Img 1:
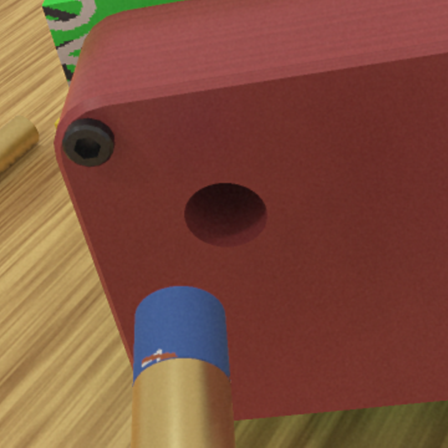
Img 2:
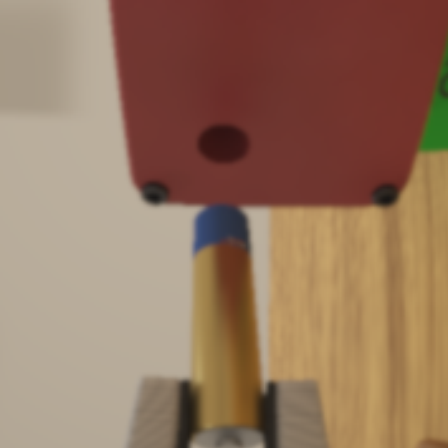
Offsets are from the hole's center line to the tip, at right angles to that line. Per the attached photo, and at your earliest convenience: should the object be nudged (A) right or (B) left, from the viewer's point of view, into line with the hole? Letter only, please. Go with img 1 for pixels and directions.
A
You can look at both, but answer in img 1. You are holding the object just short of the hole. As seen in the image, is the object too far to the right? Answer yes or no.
No
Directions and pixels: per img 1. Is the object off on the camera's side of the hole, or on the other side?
the other side
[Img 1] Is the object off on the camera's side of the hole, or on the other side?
the other side
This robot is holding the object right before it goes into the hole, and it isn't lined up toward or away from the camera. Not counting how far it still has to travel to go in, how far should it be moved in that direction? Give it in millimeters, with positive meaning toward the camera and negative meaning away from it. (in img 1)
+1.3 mm
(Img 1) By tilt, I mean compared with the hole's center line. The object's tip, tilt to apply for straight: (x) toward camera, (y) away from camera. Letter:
y
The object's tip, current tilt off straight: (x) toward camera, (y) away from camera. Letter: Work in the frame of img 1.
x
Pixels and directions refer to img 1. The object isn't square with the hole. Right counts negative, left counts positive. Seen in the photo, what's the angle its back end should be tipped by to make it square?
4°
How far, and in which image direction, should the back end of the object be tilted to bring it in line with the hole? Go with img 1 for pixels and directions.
4° to the left
